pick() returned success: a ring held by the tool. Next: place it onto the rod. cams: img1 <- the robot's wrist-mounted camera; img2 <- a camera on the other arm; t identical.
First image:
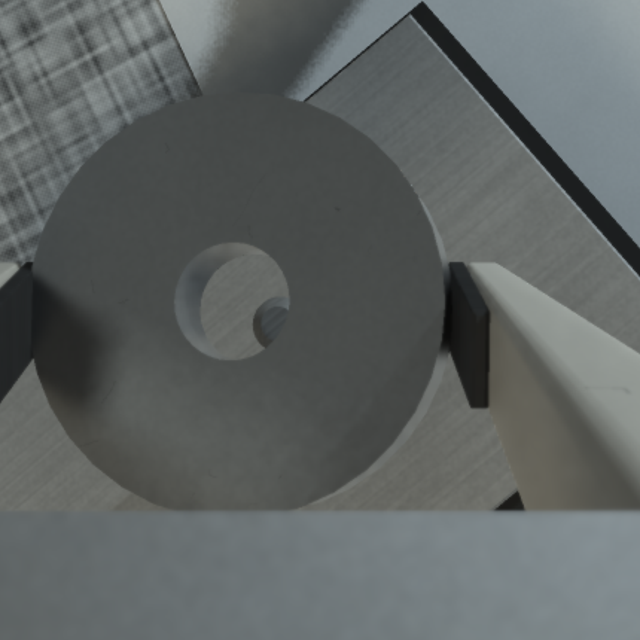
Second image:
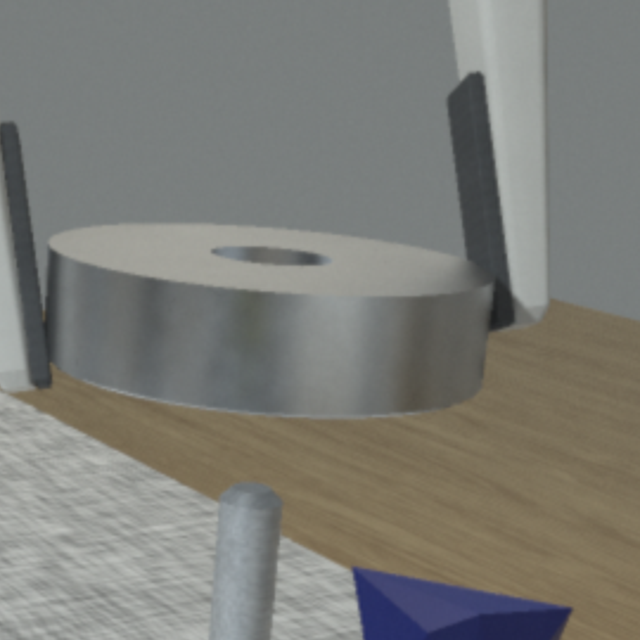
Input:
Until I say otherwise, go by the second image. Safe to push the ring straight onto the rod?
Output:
Yes. It's lined up and straight, so push it straight on.
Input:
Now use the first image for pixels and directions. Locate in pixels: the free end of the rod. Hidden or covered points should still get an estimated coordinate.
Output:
(277, 323)
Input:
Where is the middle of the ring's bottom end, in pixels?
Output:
(253, 309)
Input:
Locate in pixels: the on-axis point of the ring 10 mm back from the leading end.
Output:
(234, 302)
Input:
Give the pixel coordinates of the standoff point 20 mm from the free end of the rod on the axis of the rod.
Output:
(242, 312)
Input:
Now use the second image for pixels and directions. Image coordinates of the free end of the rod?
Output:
(252, 487)
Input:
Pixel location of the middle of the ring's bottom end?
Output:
(263, 364)
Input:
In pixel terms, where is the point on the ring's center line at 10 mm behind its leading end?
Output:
(271, 271)
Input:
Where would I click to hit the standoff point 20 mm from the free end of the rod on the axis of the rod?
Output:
(266, 307)
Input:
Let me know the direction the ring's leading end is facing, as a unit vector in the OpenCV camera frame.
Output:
[-0.08, 0.96, 0.29]
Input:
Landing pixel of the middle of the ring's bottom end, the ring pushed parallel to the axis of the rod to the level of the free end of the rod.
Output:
(253, 489)
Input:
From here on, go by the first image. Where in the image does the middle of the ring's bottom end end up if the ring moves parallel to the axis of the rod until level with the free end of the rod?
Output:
(277, 317)
